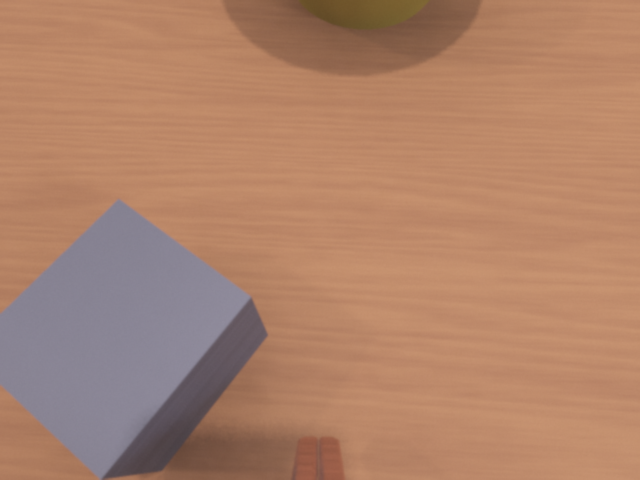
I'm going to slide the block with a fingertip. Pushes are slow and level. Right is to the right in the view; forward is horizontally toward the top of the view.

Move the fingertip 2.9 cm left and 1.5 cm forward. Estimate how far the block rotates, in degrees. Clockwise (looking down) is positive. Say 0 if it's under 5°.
0
